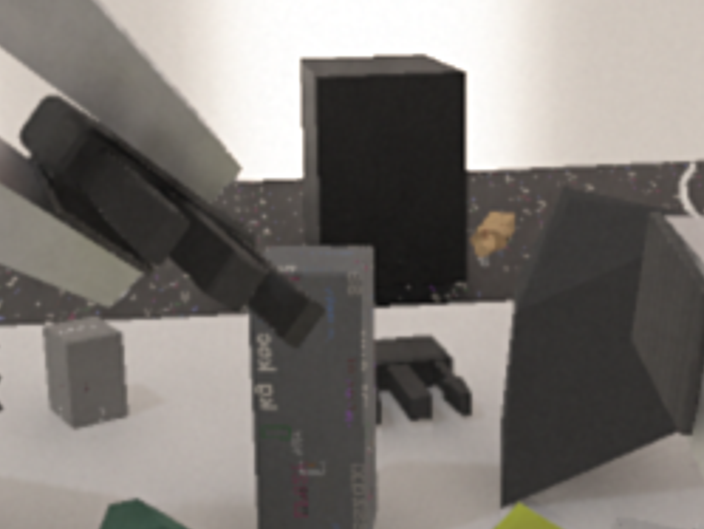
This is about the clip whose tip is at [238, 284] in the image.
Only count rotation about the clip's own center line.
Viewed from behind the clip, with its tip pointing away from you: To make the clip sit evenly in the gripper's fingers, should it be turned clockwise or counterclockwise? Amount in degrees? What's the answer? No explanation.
counterclockwise, 5°

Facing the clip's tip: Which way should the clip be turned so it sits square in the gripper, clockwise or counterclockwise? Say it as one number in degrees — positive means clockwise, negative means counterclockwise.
+5

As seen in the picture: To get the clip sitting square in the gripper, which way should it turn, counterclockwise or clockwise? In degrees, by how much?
clockwise, 5°

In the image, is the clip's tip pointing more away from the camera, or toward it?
toward

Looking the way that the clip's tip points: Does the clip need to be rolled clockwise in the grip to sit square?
no
